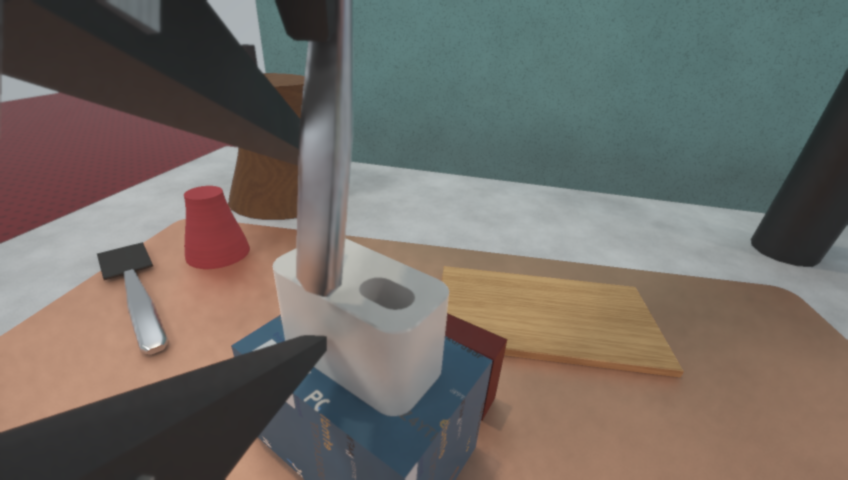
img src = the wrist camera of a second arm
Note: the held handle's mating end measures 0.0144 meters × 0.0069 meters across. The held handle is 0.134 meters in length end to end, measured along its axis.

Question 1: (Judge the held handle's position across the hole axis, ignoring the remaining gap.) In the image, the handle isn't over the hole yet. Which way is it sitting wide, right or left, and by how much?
Left, 21.1 mm
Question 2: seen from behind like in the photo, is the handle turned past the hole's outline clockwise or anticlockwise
anticlockwise
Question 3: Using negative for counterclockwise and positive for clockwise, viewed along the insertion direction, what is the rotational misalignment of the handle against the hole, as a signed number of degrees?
-15°
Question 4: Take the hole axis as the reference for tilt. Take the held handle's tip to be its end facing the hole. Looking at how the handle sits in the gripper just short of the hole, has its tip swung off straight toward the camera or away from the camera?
Its tip has swung 6° toward the camera.
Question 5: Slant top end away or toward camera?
toward
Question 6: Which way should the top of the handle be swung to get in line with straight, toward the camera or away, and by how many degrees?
Toward the camera, 6°
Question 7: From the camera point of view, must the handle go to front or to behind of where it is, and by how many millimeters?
To behind, 5.7 mm
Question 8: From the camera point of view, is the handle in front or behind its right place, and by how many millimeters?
In front, 5.7 mm
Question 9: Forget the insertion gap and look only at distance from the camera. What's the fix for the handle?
Move it away from the camera.
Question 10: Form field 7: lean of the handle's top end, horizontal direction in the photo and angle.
Right, 7°
